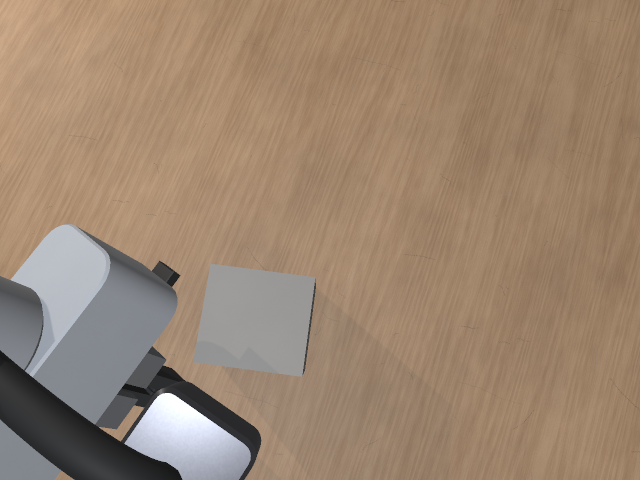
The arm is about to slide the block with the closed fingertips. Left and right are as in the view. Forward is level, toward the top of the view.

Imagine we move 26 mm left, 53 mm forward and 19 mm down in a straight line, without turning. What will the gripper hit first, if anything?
Nothing
